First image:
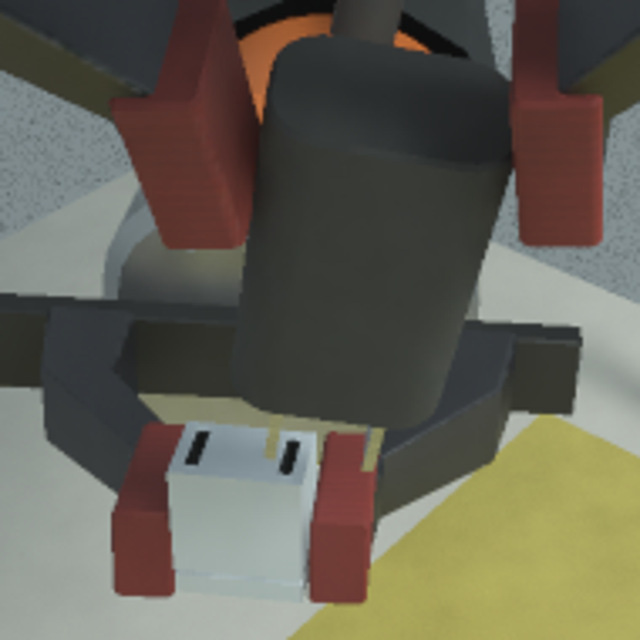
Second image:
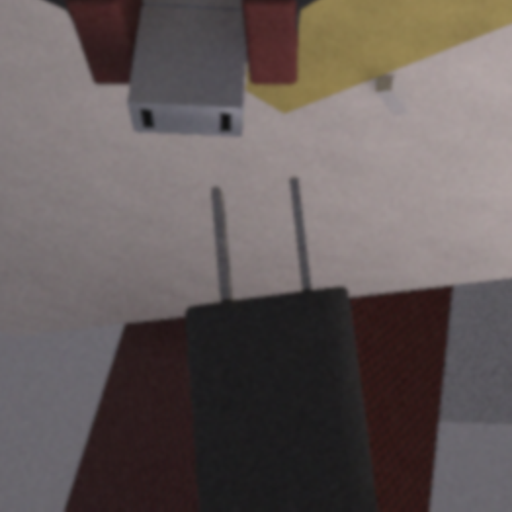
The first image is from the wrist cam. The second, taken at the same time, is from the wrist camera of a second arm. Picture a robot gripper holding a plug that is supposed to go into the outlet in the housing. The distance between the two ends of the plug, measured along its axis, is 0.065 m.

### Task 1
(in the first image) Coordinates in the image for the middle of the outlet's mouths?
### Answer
(243, 452)
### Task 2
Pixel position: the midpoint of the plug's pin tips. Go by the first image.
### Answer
(321, 446)
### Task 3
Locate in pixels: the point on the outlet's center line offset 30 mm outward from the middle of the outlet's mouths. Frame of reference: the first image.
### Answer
(238, 277)
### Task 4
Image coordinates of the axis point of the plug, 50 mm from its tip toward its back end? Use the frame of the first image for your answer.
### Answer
(376, 195)
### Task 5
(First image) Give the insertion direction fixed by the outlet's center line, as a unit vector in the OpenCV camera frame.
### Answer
[-0.11, 0.85, 0.52]
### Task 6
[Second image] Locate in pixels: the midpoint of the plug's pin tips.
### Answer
(255, 184)
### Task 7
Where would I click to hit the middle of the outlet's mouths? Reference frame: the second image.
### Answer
(186, 120)
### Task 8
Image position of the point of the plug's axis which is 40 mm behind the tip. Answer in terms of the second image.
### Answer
(283, 451)
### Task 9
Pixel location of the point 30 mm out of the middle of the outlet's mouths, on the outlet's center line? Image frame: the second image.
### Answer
(165, 306)
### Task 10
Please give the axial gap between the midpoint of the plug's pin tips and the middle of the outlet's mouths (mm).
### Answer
8 mm
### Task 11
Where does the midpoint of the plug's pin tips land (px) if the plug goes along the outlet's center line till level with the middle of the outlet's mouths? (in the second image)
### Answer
(258, 139)
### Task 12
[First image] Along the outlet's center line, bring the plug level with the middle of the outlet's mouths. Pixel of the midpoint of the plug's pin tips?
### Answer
(321, 491)
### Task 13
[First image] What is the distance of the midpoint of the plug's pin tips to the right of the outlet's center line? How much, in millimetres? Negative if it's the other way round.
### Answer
10
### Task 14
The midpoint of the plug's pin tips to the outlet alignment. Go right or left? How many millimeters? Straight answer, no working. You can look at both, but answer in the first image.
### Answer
Left, 10 mm
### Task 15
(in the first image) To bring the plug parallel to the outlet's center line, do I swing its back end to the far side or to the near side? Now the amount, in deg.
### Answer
Far side, 15°
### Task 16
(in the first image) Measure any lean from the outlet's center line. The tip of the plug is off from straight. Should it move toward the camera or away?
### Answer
toward
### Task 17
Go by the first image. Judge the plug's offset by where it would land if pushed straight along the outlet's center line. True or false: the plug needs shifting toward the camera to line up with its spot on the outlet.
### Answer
False
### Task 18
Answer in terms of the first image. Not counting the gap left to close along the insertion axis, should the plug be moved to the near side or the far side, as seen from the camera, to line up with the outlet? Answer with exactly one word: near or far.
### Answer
far
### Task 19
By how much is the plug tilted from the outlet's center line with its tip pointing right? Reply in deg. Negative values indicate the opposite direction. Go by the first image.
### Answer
-6
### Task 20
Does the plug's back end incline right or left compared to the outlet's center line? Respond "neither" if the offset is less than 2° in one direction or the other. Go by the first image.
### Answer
Right
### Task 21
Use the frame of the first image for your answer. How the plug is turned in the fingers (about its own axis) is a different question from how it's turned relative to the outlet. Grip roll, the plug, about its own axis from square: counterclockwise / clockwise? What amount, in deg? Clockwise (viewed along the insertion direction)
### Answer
0°
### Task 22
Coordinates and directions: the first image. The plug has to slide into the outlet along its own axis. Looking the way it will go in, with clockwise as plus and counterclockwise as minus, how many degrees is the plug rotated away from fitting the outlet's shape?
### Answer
-5°
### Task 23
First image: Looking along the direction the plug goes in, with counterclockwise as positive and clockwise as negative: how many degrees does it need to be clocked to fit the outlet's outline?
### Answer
-5°
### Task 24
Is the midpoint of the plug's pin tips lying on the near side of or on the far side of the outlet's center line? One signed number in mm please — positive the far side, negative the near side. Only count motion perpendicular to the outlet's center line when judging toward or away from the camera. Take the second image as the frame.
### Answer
5
